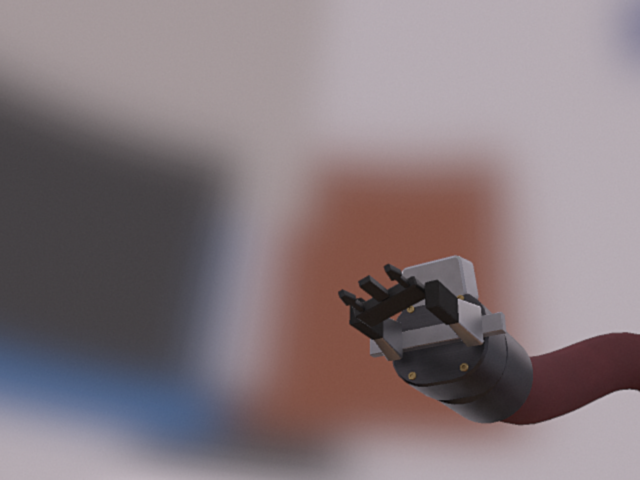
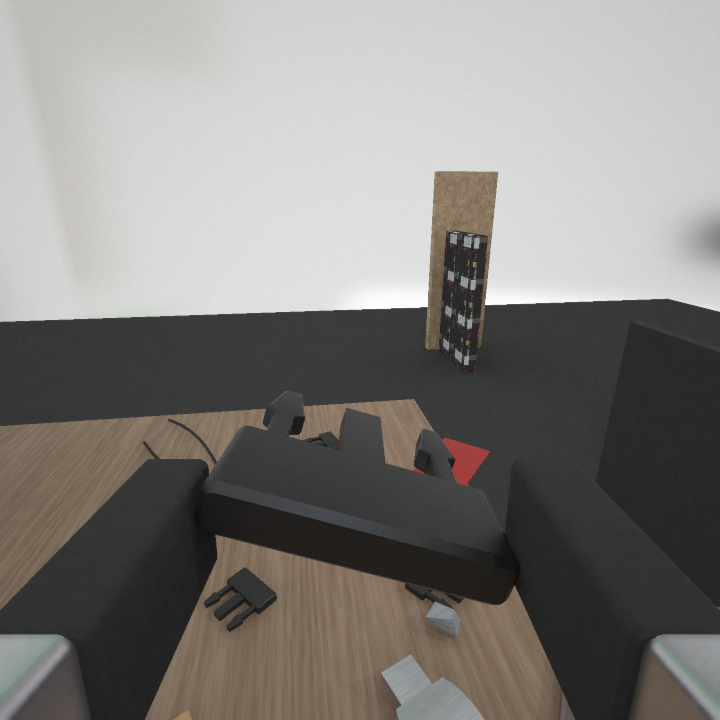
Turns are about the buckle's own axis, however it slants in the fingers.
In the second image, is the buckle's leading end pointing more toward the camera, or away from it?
away
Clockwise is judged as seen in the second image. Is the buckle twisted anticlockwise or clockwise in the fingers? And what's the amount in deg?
clockwise, 17°
